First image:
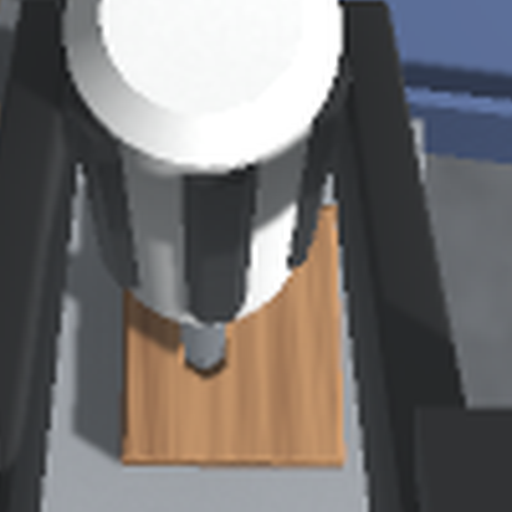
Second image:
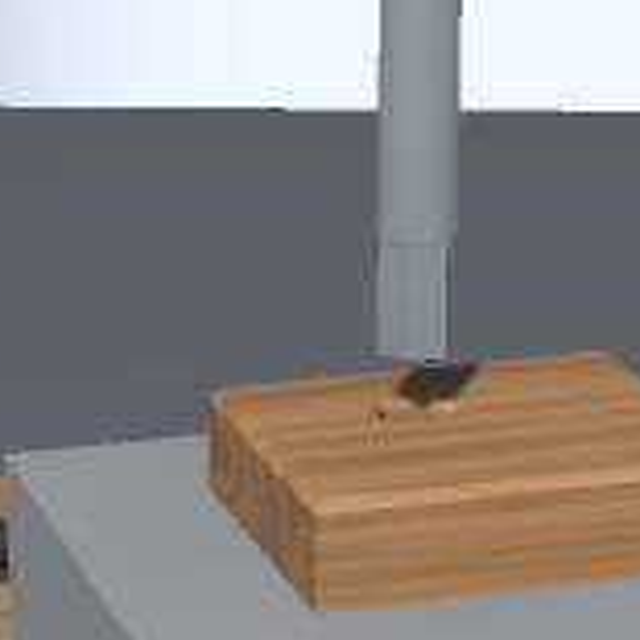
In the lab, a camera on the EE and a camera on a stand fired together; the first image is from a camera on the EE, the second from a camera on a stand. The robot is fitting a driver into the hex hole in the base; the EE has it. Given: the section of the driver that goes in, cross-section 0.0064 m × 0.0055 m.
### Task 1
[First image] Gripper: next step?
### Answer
It's lined up and straight, so push it straight in.
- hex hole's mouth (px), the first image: (203, 352)
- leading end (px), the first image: (203, 346)
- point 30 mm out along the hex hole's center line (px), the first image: (203, 316)
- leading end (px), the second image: (415, 355)
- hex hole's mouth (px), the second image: (413, 410)
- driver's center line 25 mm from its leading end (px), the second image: (419, 41)
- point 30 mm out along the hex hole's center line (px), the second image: (416, 35)
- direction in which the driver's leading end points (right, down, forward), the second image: [0.02, 0.89, 0.45]
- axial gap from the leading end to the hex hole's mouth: 4.5 mm
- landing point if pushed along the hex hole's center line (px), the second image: (414, 409)
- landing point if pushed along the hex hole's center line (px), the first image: (203, 351)
